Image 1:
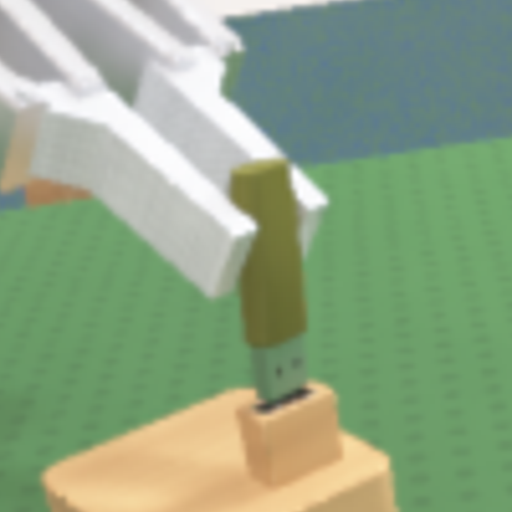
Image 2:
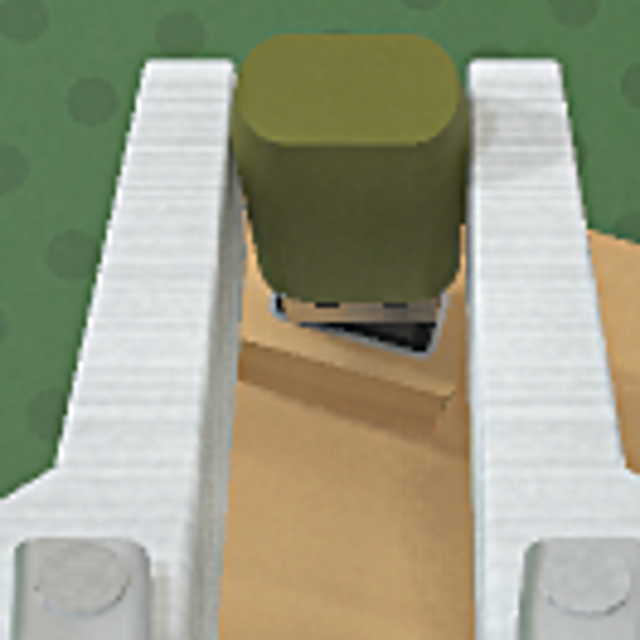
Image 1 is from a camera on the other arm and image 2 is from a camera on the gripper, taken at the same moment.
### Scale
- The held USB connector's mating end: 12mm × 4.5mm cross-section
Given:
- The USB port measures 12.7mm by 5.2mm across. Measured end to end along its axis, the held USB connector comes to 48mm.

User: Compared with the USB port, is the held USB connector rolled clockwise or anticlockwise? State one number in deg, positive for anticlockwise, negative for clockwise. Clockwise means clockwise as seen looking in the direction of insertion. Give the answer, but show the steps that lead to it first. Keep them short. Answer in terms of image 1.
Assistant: Across its bottom, its midline runs from (274, 389) to (290, 393)
Matched to the USB port, that would run from (276, 388) to (288, 394)
So it's rolled about 15° anticlockwise
Answer: 15
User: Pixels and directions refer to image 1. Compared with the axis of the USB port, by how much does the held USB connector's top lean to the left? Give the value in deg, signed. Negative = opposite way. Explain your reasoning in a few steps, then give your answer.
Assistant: Bottom at (282, 391)
30 mm back along its center line: (268, 252)
If it were straight, that would be at (257, 255)
The difference has a component of 11.3 px to the right
At about 5.02 px/mm, that's 11.3 / 5.02 = 2.3 mm
Its top leans asin(2.3 / 30) = 4° that way, so its bottom points to the left
Answer: -4
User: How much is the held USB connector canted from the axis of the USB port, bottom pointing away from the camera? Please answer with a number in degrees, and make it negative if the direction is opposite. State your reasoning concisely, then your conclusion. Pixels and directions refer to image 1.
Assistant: If it were straight, the held USB connector would be seen about 66° from end-on
It's seen about 68° from end-on
Its top leans 68 - 66 = 2° further from the camera, so its bottom points nearer to the camera
Answer: -2
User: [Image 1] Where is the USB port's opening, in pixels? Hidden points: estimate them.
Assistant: (284, 400)
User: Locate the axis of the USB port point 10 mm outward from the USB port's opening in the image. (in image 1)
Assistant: (276, 356)
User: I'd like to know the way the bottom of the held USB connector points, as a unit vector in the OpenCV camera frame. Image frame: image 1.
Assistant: [0.07, 0.91, 0.42]
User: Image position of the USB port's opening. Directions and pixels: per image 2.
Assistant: (358, 302)
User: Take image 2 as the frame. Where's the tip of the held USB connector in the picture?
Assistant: (362, 294)
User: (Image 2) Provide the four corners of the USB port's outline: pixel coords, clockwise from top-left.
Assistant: (291, 249), (444, 293), (427, 354), (273, 311)
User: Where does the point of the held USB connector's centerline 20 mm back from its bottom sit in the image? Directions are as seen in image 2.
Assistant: (357, 220)
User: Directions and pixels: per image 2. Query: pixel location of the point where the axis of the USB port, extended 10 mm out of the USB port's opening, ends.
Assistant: (367, 270)
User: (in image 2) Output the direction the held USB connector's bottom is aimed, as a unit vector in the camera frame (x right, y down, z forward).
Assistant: [0.00, 0.30, 0.95]
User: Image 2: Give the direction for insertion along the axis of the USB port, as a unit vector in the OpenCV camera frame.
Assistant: [-0.08, 0.28, 0.96]
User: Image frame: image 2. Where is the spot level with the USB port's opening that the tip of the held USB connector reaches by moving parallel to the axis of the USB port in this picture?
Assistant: (360, 300)
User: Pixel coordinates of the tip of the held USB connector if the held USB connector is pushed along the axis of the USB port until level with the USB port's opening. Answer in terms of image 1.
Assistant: (284, 400)
